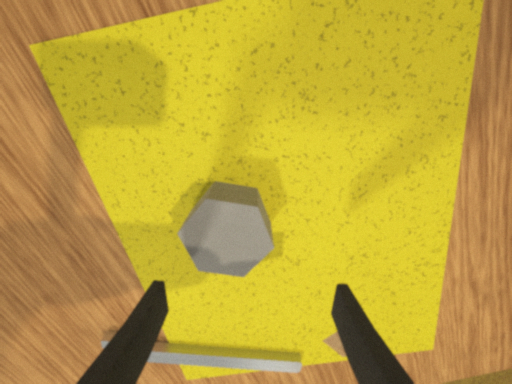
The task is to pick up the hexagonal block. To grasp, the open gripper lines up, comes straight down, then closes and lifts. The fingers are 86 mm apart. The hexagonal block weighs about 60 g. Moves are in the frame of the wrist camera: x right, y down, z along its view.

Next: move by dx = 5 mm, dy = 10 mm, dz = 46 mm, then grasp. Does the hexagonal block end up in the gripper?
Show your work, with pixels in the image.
Open fingertips: (198, 281) and (318, 283)
Their height above the table: 17 mm
Way in: clear.
Between the pads: nothing. They close 6 mm to the side of it.
Answer: No

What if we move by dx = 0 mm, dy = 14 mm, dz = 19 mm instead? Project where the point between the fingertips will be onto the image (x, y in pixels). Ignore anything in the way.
(251, 307)

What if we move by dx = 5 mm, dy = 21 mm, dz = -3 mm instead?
(259, 341)
